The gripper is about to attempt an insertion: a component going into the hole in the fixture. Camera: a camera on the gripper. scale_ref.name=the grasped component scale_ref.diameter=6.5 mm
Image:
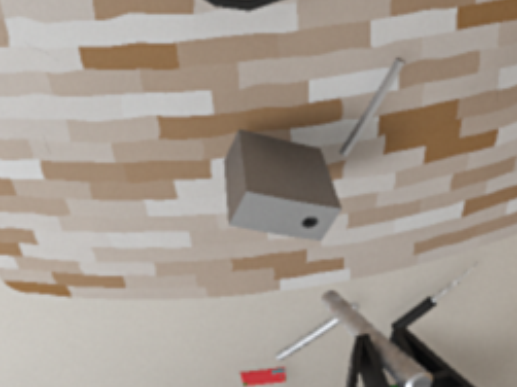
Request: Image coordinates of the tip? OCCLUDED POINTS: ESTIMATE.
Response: (329, 297)

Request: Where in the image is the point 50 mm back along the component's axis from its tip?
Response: (380, 347)

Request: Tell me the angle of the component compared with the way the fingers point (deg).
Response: 30 deg

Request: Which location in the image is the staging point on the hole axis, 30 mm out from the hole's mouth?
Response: (324, 275)

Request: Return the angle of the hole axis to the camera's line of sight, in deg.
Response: 47 deg

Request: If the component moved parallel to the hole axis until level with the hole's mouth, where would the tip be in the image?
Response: (309, 224)

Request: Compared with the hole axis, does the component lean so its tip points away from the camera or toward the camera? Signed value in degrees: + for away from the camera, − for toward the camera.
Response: 34

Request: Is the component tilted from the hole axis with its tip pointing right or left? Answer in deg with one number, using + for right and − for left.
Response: -11
